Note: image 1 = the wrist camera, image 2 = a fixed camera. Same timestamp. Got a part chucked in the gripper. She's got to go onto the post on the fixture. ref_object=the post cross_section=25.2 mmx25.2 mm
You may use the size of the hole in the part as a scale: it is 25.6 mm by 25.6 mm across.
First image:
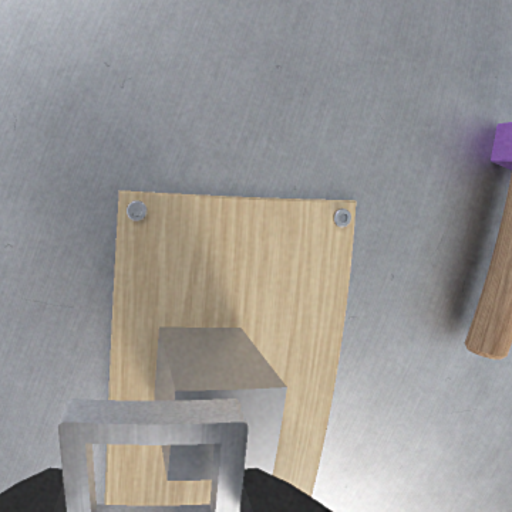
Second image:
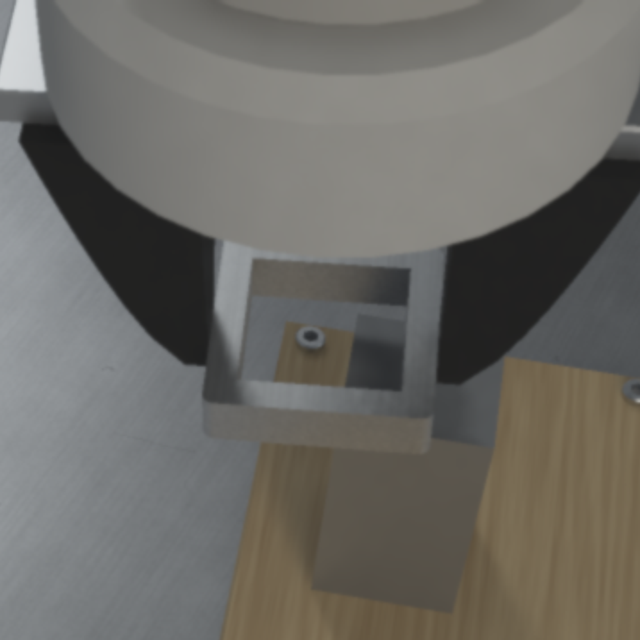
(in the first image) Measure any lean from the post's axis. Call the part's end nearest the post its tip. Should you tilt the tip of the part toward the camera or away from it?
away
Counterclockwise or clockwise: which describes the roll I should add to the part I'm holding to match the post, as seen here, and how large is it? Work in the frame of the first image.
Clockwise, 3.6°.
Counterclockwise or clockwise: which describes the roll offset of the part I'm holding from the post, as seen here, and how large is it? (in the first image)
Counterclockwise, 3.6°.
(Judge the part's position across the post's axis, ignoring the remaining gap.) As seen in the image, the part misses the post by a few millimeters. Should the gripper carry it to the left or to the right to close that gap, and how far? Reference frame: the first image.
To the right, 17.2 mm
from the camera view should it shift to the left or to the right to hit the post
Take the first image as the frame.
to the right
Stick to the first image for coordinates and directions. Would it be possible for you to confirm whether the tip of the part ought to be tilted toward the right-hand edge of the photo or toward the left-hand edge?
It ought to be tilted toward the left-hand edge.
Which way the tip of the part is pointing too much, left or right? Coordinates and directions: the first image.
It points too much to the right.
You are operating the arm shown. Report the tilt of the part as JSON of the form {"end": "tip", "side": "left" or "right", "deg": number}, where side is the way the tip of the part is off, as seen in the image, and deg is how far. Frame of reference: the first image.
{"end": "tip", "side": "right", "deg": 4.6}
